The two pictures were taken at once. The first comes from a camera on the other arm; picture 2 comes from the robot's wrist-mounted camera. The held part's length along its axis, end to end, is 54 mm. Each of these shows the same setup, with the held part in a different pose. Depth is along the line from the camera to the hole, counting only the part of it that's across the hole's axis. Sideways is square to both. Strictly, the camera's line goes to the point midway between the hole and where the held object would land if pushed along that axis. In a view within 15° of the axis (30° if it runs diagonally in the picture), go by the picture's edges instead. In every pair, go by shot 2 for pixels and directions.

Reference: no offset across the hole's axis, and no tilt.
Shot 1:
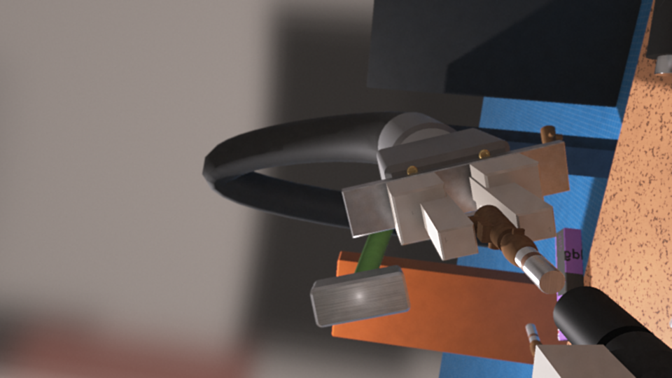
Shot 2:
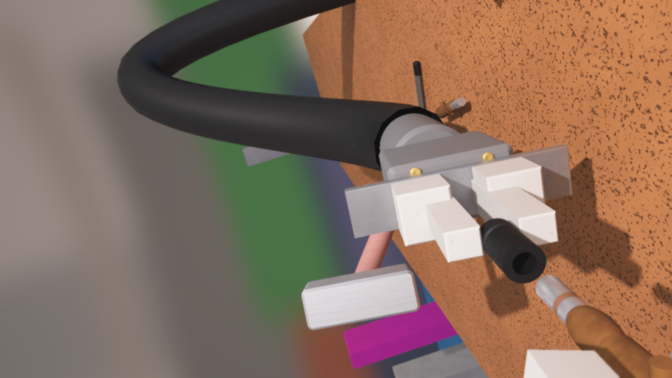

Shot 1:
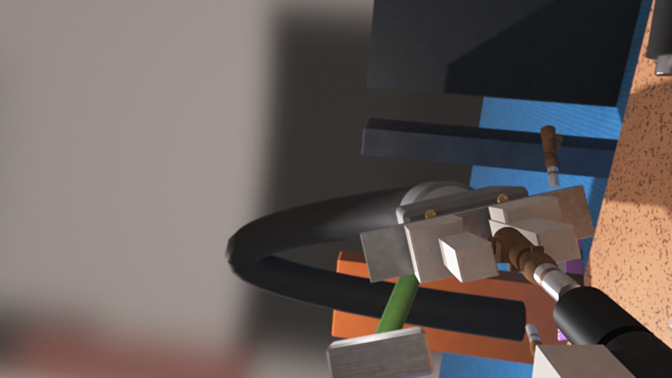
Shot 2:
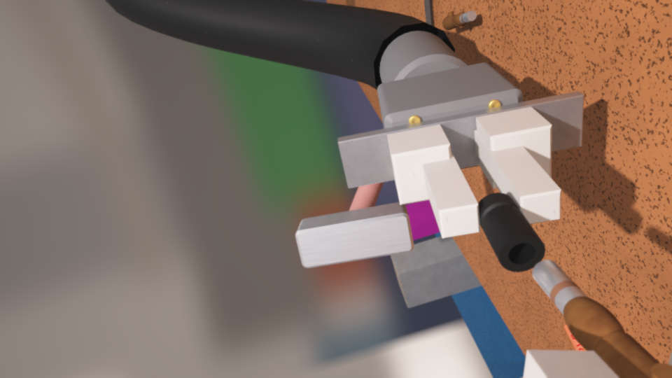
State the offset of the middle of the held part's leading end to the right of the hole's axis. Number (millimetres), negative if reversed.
+2.8
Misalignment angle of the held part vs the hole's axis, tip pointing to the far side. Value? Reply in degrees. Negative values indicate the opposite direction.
+4
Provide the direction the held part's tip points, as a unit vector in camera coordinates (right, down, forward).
[-0.03, -0.36, 0.93]

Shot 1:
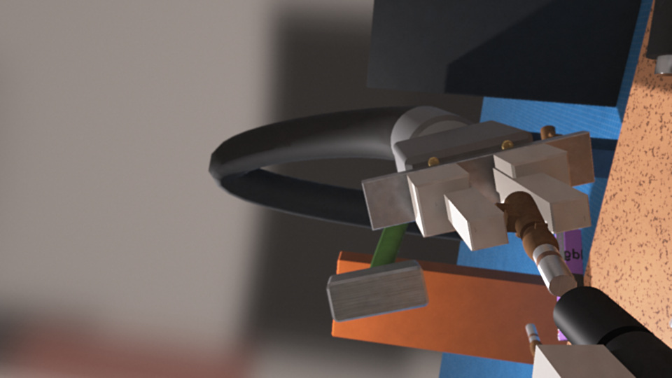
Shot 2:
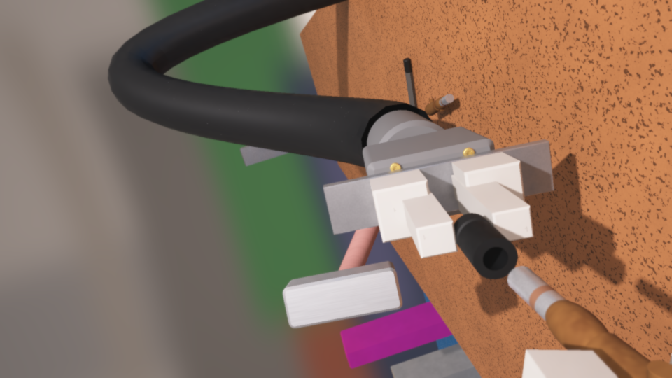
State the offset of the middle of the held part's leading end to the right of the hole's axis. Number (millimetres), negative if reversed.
+1.6
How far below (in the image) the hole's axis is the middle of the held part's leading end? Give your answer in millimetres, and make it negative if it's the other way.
-0.3
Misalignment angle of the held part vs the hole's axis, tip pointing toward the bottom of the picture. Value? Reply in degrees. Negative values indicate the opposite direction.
-5
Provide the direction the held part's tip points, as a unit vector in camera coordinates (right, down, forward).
[-0.17, -0.31, 0.93]
